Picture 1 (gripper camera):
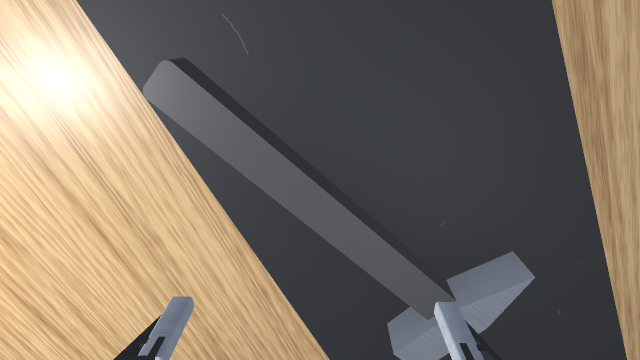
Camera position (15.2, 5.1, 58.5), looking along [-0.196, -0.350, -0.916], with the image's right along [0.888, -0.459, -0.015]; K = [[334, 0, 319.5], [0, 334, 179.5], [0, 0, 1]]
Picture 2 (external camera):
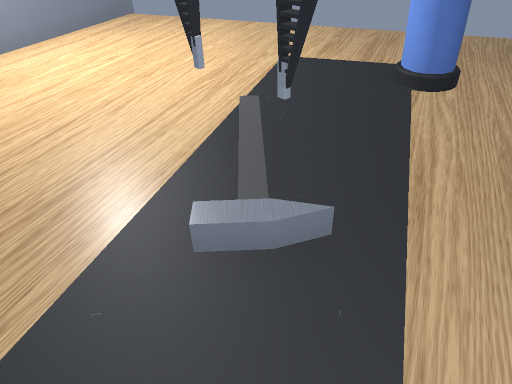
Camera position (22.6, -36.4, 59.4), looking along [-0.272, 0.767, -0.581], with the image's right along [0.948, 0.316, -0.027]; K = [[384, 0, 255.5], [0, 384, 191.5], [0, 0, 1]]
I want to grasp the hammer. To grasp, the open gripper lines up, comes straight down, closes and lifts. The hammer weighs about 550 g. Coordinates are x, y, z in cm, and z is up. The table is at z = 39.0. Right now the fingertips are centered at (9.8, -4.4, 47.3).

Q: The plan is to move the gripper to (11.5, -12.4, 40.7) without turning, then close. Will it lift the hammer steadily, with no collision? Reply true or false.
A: false

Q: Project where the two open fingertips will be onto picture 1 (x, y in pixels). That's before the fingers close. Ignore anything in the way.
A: (315, 302) and (468, 306)

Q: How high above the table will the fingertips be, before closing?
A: 1.7 cm

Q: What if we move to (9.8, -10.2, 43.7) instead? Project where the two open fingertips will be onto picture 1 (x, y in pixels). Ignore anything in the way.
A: (271, 324) and (449, 327)

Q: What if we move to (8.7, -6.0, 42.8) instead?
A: (222, 269) and (402, 273)

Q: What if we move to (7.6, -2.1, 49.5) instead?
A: (86, 323) and (374, 329)

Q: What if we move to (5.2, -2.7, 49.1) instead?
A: (58, 346) and (322, 351)
